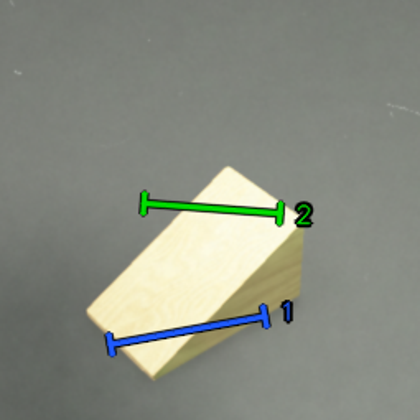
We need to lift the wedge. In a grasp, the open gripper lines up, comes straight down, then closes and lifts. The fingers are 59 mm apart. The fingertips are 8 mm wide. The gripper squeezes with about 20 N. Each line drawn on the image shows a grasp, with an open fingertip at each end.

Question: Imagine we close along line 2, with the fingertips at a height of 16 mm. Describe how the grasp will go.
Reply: It slips out of the fingers as they lift.
